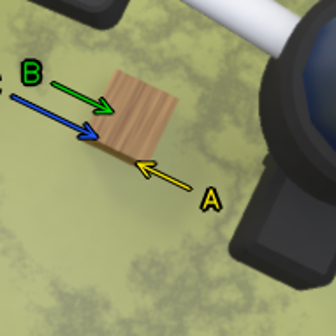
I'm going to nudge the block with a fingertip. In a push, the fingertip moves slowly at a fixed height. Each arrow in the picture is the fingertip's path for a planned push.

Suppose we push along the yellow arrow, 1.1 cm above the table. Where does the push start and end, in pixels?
From (189, 188) to (138, 163)

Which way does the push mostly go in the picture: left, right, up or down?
left

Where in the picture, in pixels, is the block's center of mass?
(129, 120)

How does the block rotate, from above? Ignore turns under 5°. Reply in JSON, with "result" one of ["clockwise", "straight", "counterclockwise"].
{"result": "clockwise"}
